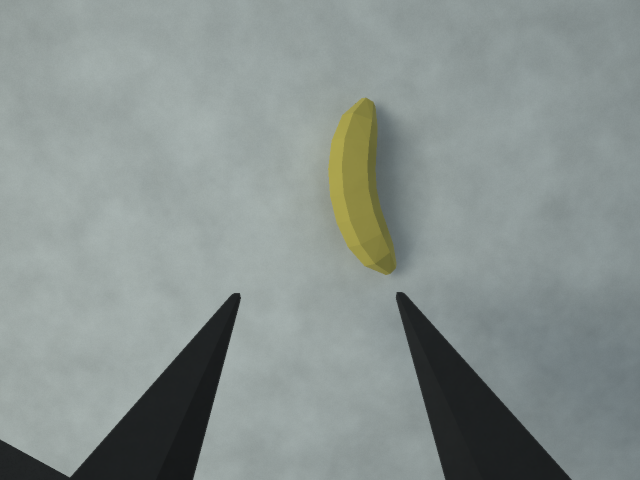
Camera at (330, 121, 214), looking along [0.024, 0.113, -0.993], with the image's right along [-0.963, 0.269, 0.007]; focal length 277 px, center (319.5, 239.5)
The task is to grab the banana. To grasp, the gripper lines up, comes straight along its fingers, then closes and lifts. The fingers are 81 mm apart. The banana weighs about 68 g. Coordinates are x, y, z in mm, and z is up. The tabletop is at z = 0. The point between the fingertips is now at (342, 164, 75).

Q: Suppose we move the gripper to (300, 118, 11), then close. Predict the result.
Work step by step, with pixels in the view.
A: Open fingertips: (301, 192) and (412, 192)
Their height above the table: 11 mm
Way in: clear.
The fingers overlap it by 21 mm from their tips.
Width at the pads: 34 mm
Once gripped, the pads press on it about 10° from head-on.
Weight: about 68 g
Center of mass: (359, 191)
The pads can hold that.
Answer: It's held firmly, and lifts cleanly.
